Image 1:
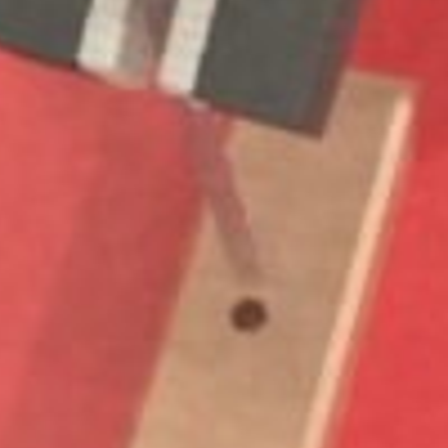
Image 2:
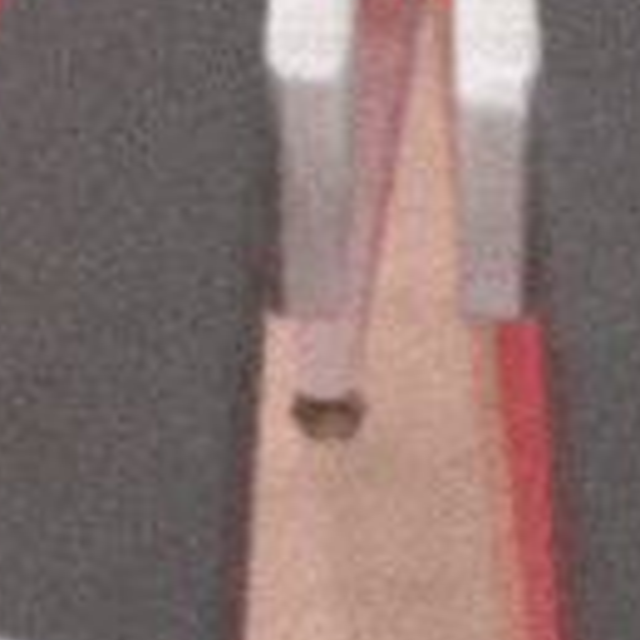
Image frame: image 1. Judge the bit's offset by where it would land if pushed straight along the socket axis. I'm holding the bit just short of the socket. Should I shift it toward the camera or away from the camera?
I should shift it toward the camera.
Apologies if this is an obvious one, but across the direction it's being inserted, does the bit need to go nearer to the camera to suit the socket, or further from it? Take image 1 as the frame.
nearer
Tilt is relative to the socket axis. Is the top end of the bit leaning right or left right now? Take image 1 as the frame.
Left
